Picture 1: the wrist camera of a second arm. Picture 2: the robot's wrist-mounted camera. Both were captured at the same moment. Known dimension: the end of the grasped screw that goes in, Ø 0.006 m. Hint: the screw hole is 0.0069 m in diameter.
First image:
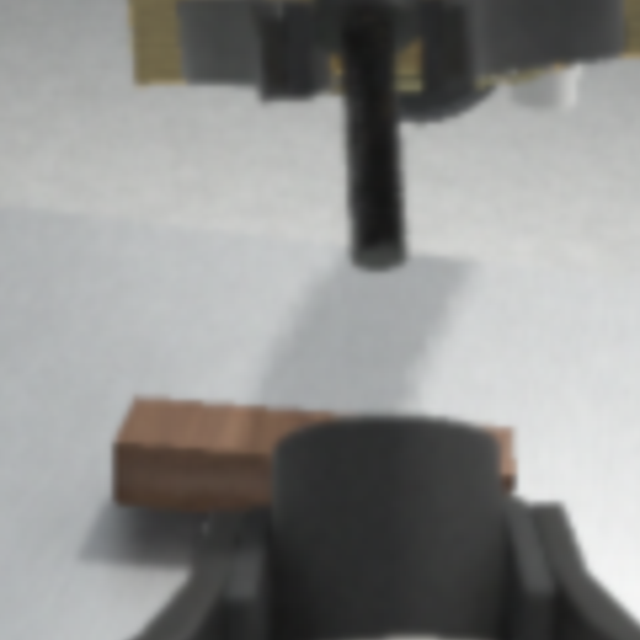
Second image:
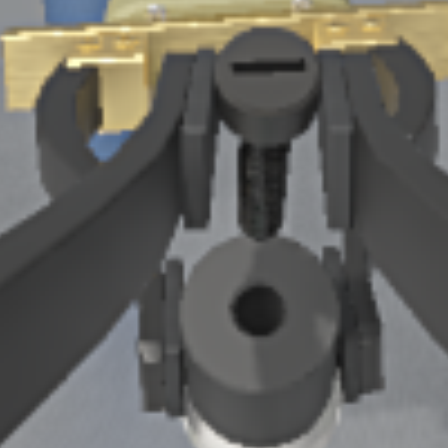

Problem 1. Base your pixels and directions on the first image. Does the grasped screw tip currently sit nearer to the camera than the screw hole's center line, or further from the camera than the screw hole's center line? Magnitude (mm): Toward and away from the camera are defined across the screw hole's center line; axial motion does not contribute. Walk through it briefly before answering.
The first image: tip at (379, 260), screw hole at (386, 446)
The second image: tip at (260, 219), screw hole at (259, 308)
Let g be the gap along the axis, d the offset away from the first image's camera, and s the offset to the right in the first image
s ≈ -0.4 mm
In the first image it looks 18.0 mm out along the axis: 0.96 g - 0.28 d = 18.0
In the second image it looks 10.1 mm out along the axis: 0.4 g - 0.91 d - 0.06 s = 10.1
Solving: g = 17.8 mm, d = -3.2 mm
So: 3.2 mm nearer
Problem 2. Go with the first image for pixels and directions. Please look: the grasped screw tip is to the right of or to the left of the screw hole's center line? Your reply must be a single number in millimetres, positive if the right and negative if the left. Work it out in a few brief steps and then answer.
Tip at (379, 260), screw hole at (386, 446)
Gap along the axis ≈ 17.9 mm
Pushed straight in, it lands at (382, 436)
Its miss has a component of 4.1 px to the left
Scale that way ≈ 10.68 px/mm
Offset = 4.1 / 10.68 = 0.4 mm
So: -0.4
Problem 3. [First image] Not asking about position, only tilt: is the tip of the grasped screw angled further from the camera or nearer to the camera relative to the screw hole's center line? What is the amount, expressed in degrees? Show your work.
Tip at (379, 260)
20 mm back along its center line: (370, 86)
If it were straight, that would be at (376, 85)
The difference has a component of 0.5 px further from the camera
At about 5.0 px/mm, that's 0.5 / 5.0 = 0.1 mm
Its back end leans asin(0.1 / 20) = 0° that way
So: 0°
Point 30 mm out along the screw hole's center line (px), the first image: (381, 166)
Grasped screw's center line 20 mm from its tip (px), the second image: (265, 132)
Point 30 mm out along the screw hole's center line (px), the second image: (258, 192)
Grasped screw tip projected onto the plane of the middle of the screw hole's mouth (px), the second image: (260, 285)
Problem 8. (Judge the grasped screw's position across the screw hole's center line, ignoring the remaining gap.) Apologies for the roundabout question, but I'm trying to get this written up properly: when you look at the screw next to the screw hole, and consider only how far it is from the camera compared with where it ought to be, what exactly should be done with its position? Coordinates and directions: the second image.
Move it closer to the camera
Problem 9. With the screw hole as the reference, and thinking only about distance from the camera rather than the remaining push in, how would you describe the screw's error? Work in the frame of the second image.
Further from the camera than the target
